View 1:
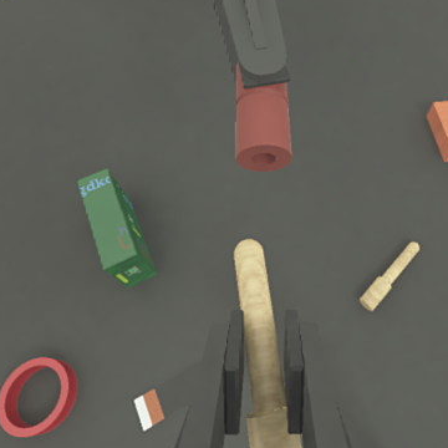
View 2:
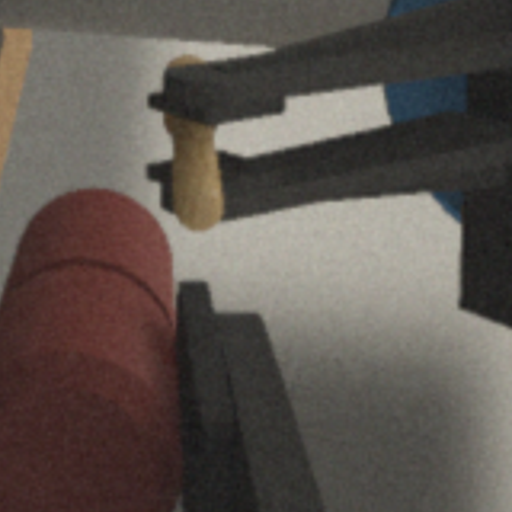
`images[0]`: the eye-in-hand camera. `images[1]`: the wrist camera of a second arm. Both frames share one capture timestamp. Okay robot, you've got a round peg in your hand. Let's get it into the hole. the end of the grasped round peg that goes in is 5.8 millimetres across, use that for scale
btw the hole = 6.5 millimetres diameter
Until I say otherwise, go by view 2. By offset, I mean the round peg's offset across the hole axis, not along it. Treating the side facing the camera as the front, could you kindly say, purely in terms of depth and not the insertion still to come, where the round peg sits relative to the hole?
Behind it

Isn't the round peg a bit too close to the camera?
No

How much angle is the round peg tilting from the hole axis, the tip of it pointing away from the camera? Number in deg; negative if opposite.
7

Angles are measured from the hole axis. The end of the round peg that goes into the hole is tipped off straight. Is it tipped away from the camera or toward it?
away

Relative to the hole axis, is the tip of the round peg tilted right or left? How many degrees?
0°

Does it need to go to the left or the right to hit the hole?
left

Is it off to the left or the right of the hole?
right

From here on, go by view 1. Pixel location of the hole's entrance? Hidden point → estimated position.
(264, 159)

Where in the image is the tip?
(246, 240)

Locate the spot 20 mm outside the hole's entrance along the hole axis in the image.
(266, 234)

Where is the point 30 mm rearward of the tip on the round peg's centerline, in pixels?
(270, 411)

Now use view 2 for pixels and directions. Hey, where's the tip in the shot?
(199, 218)

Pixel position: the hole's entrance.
(94, 265)

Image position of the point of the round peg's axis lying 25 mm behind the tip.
(192, 132)

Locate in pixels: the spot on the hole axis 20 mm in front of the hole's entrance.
(104, 191)

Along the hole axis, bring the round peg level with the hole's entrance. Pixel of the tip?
(211, 316)

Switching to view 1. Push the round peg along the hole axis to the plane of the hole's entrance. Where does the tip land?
(245, 137)
